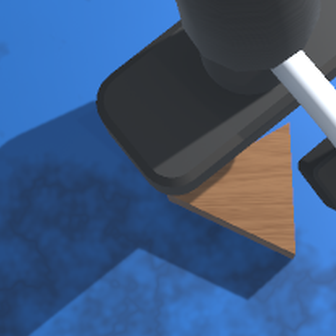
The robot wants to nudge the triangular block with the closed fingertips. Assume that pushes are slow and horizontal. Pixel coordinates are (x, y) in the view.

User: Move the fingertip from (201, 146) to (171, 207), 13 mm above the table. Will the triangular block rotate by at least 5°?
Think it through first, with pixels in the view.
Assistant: In the view, it goes mostly down.
The center of mass is at (250, 193).
The push's line passes left of the center of mass.
Pushing down, left of the center of mass, turns it counterclockwise.
Answer: Yes.
